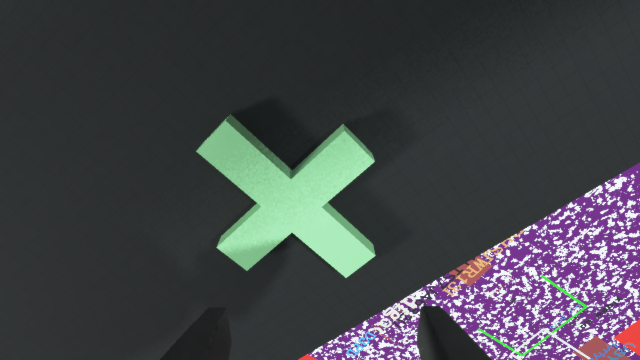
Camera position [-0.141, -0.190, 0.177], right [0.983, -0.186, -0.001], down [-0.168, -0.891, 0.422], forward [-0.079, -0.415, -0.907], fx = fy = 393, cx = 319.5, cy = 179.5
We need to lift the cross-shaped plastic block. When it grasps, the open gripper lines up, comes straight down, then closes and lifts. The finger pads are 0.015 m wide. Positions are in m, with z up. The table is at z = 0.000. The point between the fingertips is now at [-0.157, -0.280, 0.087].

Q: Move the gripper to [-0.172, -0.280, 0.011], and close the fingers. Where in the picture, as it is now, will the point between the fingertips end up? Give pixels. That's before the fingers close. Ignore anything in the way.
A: [290, 210]

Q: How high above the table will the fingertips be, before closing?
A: 0.011 m

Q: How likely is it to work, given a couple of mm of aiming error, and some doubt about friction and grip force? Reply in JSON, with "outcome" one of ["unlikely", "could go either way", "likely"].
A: {"outcome": "could go either way"}

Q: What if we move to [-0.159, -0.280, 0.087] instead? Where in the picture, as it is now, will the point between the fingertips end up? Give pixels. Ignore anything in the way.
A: [315, 325]
